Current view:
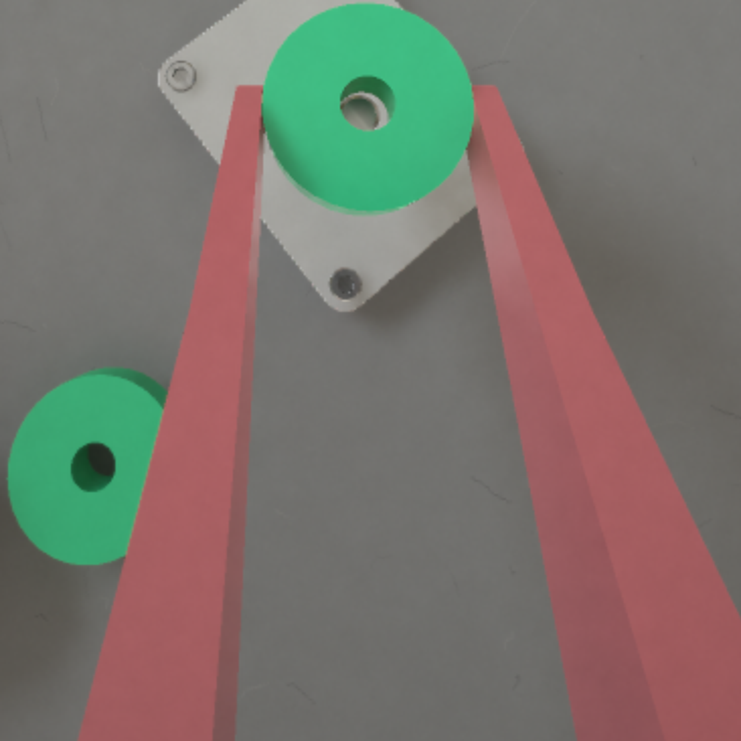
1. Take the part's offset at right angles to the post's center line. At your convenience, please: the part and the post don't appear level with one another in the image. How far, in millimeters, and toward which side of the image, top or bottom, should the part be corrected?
Toward the top, 0.9 mm
